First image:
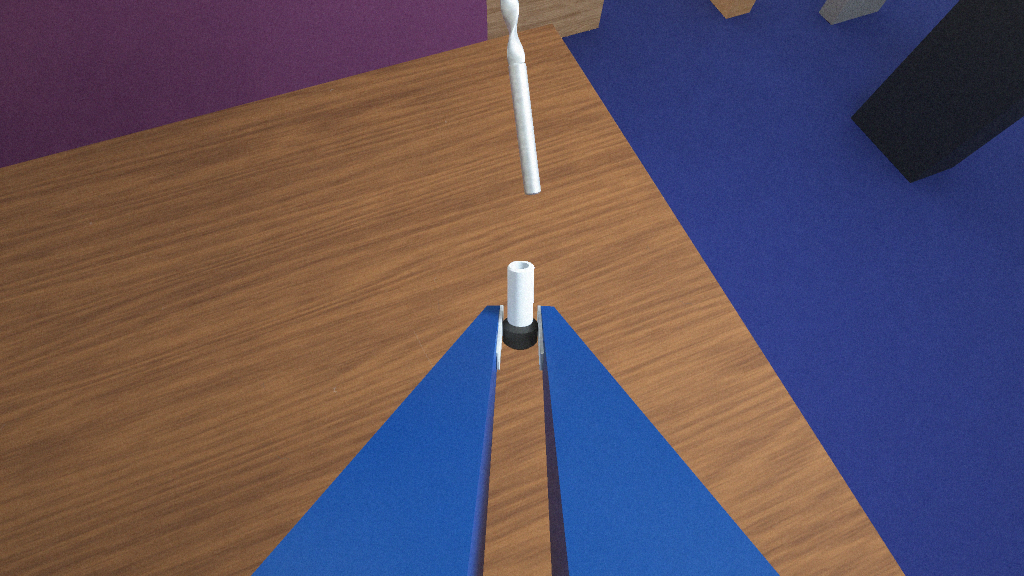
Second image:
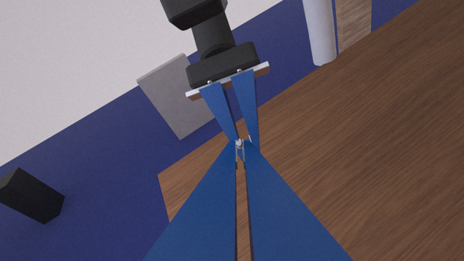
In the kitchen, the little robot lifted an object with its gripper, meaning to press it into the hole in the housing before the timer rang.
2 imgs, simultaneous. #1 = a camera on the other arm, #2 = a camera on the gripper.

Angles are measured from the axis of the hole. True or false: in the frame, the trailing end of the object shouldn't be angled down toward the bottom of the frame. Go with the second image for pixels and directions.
True
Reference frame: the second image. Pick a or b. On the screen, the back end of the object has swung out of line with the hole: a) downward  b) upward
a
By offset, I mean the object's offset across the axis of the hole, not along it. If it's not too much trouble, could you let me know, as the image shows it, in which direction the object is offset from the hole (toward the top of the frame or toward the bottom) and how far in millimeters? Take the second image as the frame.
Toward the top of the frame, 1.5 mm
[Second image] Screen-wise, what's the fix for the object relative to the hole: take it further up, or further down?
Take it further down on the screen.
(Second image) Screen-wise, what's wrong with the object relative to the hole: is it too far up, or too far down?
It's too far up on the screen.
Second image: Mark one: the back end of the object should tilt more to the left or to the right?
left
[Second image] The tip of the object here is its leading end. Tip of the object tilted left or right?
Left
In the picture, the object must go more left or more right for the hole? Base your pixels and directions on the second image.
More right
